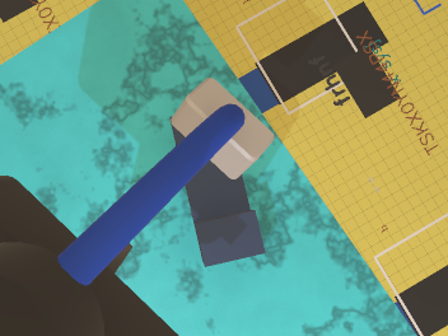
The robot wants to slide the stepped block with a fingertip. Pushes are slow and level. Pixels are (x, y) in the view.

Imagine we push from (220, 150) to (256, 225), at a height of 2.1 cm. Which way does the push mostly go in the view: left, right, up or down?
down

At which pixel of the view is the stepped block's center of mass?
(218, 199)

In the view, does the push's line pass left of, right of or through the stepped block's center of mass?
Right of it

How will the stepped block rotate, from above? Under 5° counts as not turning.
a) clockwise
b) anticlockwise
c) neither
a
